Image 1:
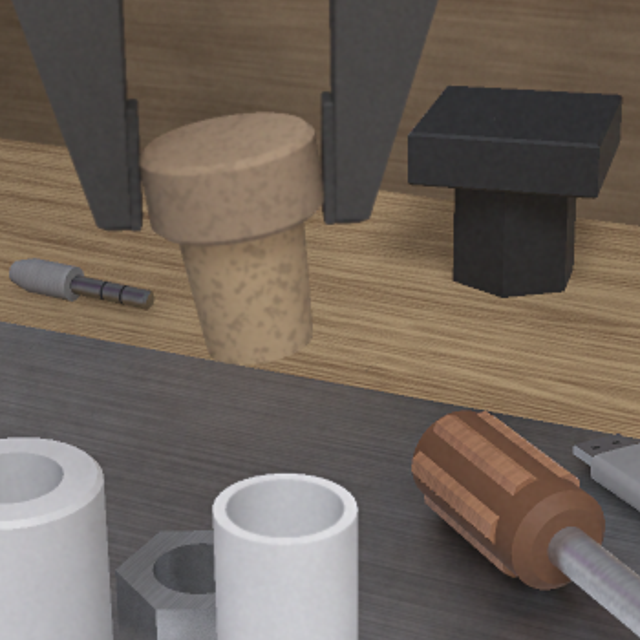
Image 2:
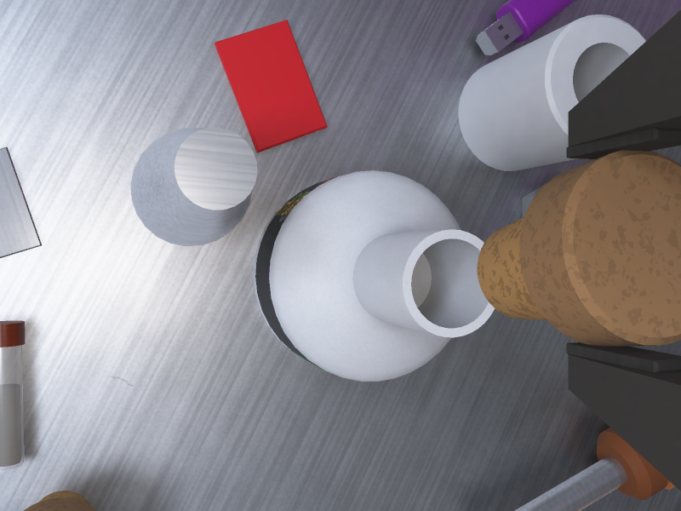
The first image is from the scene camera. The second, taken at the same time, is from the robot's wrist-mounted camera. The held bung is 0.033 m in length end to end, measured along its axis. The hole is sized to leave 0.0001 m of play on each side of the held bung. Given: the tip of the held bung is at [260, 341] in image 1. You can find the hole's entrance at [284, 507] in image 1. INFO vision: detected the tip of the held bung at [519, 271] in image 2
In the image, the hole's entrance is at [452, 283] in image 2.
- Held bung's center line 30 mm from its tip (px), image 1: [228, 157]
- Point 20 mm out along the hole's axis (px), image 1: [282, 394]
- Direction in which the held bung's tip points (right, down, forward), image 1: [0.18, 0.93, 0.32]
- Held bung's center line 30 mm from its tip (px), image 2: [636, 247]
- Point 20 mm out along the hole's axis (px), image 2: [499, 288]
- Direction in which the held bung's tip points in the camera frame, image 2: [-0.30, 0.14, 0.94]
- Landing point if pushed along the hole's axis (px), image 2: [444, 267]
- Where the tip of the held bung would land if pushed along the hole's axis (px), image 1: [264, 513]

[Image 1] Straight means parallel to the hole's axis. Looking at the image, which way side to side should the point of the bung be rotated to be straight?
Left

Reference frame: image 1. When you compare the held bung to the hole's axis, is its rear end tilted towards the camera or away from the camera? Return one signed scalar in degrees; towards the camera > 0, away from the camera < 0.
-0.3

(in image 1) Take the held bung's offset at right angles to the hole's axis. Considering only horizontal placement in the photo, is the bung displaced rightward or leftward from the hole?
It's displaced leftward.

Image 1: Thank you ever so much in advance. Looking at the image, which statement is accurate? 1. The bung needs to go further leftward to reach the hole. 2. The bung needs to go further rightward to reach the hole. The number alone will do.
2

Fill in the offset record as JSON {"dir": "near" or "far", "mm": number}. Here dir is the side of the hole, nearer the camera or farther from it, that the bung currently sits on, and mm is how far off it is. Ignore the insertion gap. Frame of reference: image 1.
{"dir": "near", "mm": 2.0}

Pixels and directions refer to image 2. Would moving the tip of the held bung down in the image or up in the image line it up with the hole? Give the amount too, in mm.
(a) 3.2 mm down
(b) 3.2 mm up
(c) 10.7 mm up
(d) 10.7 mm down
a
